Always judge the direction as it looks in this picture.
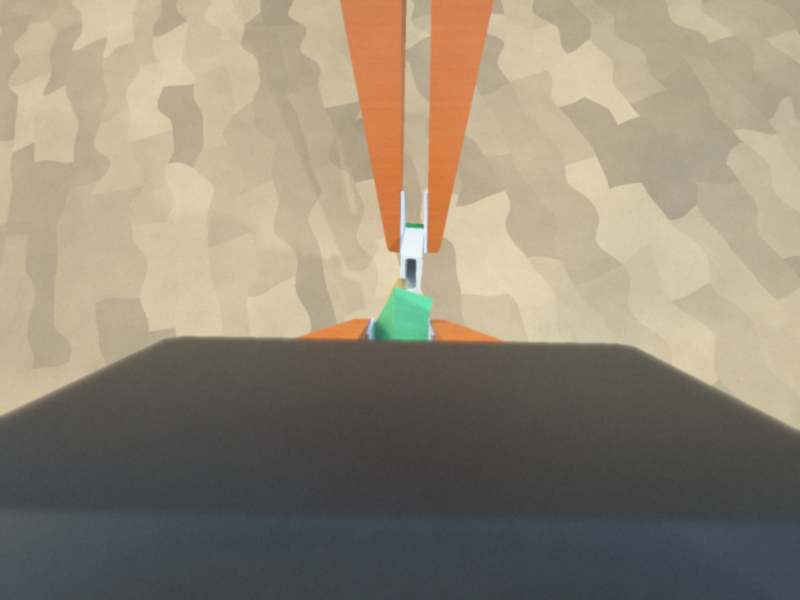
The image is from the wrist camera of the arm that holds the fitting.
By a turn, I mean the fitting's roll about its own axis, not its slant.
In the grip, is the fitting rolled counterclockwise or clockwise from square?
clockwise
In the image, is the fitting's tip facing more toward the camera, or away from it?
away
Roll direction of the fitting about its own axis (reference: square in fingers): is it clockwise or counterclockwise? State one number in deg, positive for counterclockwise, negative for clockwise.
-22
